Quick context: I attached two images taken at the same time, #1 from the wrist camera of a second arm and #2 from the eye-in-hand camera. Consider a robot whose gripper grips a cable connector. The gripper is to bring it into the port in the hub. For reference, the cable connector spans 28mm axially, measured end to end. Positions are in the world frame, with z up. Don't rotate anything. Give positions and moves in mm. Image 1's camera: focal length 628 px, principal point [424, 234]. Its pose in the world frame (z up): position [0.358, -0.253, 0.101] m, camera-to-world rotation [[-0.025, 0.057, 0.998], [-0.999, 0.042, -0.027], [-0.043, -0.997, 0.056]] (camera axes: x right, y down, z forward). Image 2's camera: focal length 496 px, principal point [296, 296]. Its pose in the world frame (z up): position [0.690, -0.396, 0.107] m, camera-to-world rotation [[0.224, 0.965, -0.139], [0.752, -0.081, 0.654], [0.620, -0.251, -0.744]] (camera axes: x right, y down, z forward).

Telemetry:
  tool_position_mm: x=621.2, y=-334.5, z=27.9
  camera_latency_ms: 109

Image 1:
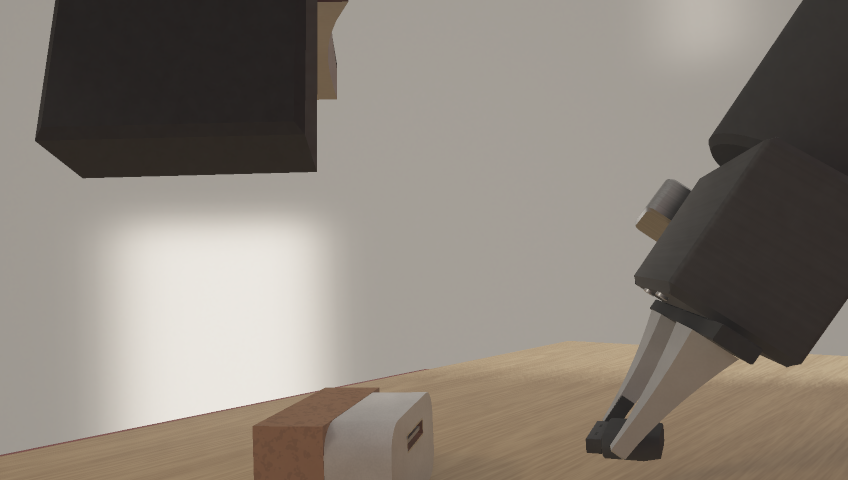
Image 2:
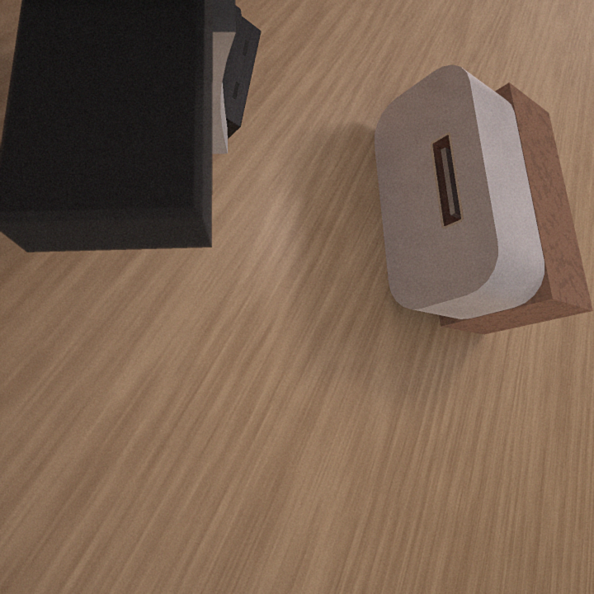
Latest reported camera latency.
109 ms
